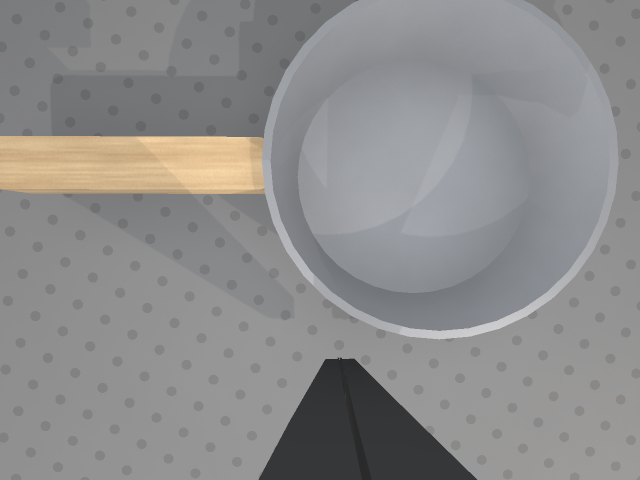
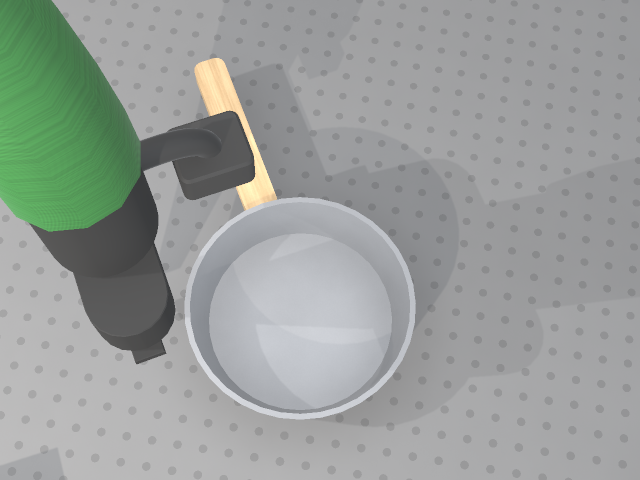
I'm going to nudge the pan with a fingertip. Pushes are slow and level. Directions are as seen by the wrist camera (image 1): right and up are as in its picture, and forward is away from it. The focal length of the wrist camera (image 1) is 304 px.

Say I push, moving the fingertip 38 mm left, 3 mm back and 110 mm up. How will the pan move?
It slides, and turns clockwise by about 25° (seen from above).

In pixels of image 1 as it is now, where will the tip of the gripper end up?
(258, 133)

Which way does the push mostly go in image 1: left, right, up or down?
up

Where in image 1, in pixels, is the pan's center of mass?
(401, 173)

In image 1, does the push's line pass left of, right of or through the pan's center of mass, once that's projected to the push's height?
Left of it
